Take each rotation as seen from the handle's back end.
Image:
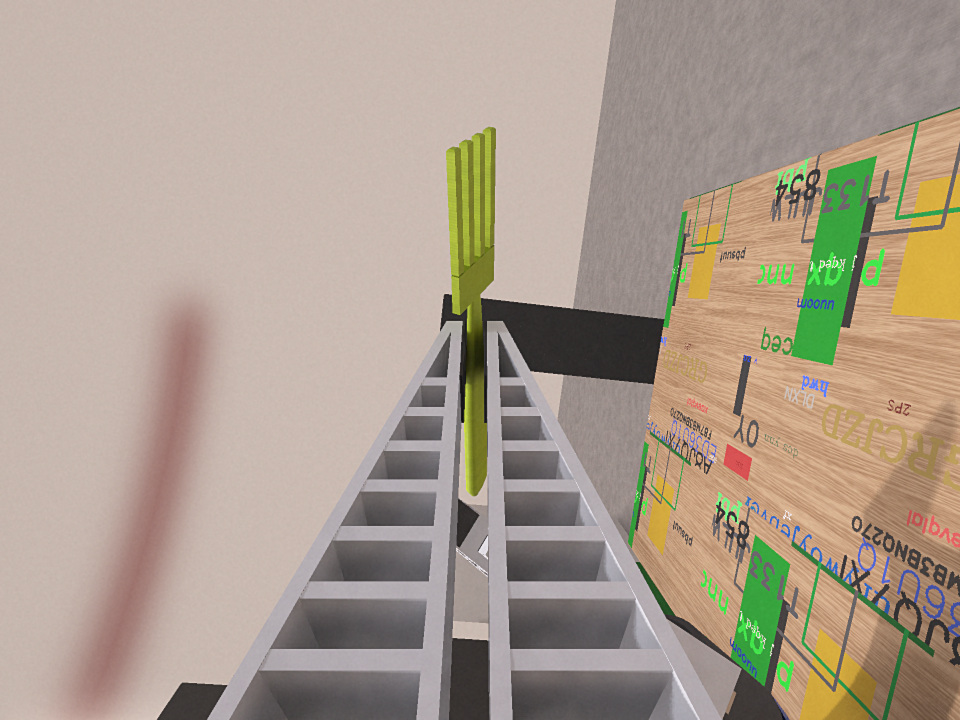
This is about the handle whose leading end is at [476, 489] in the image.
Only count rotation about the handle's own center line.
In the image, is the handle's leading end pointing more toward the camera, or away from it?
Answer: Away

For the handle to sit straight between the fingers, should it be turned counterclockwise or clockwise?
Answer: Counterclockwise
